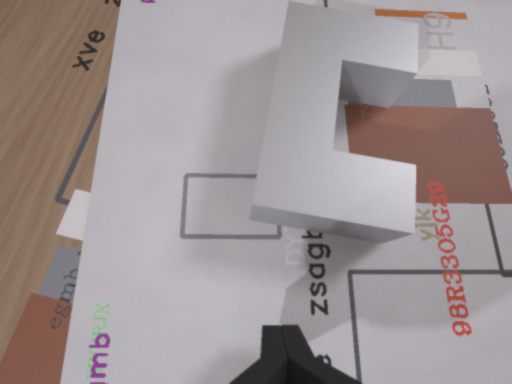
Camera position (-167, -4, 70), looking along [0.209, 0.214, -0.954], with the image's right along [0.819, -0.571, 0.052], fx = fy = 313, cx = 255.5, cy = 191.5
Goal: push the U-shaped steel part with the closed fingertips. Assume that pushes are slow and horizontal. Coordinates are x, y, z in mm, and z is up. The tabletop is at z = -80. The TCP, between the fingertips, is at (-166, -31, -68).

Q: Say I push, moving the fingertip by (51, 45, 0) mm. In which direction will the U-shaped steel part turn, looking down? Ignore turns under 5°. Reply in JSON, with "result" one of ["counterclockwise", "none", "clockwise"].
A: {"result": "none"}

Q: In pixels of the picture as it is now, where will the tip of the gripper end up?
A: (311, 188)

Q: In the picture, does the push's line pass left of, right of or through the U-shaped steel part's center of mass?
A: Through it

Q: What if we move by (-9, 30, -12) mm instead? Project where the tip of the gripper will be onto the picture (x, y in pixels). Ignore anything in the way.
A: (222, 294)

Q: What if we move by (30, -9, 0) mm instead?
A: (351, 318)
